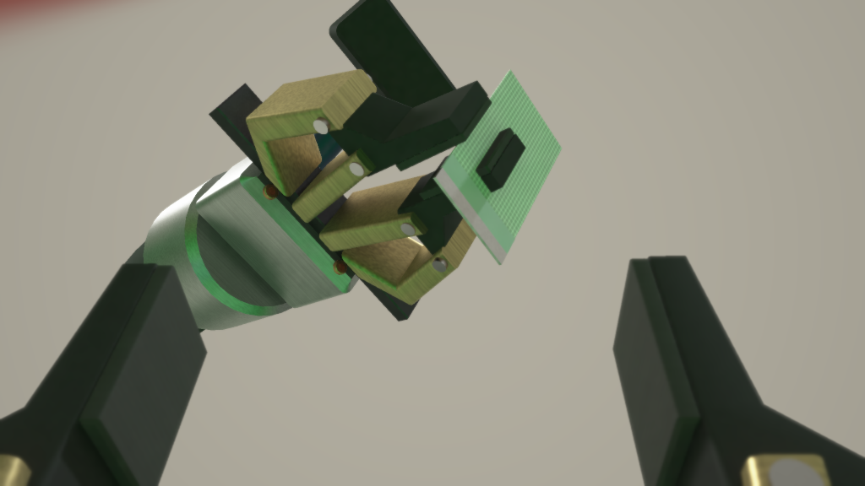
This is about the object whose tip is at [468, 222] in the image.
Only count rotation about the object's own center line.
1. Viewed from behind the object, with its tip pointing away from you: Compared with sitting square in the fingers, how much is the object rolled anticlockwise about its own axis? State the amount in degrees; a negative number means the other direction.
+2

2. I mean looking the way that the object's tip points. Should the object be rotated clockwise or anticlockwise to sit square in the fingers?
Clockwise

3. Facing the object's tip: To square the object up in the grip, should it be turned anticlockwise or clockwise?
Anticlockwise

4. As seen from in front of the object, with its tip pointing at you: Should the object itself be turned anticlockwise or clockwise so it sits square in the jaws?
Anticlockwise
